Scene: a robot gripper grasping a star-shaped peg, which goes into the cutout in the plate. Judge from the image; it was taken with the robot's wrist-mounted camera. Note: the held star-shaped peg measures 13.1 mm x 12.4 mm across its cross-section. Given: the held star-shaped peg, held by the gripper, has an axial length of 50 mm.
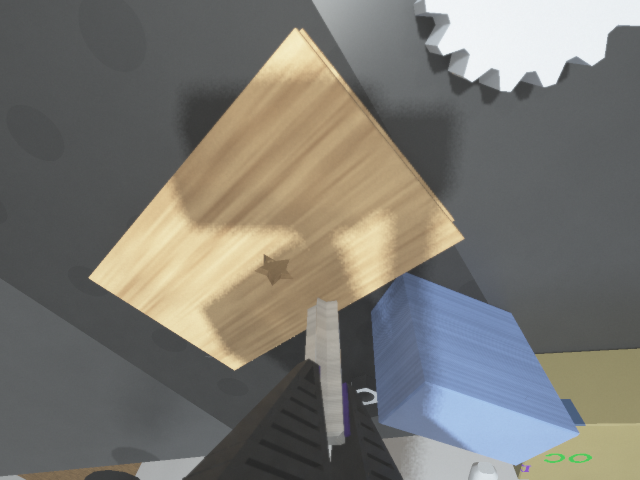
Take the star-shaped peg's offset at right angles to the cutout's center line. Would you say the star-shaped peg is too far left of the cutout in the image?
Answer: No
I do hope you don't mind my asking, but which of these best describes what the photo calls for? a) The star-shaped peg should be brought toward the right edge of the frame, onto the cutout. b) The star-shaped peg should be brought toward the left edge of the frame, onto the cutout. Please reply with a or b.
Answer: b
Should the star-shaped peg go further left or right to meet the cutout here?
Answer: left
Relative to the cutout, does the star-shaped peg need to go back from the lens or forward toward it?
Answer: Forward toward the lens, 12 mm.
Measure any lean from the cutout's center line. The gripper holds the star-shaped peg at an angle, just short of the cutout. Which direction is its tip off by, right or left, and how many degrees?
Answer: Left, 5 degrees
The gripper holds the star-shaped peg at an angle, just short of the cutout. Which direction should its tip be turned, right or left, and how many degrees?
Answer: Right, 5 degrees
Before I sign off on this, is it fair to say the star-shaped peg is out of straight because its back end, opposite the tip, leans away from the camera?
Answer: Yes
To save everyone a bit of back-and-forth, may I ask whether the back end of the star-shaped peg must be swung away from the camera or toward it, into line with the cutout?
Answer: Toward
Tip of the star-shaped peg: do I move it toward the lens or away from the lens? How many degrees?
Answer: Away from the lens, 2°
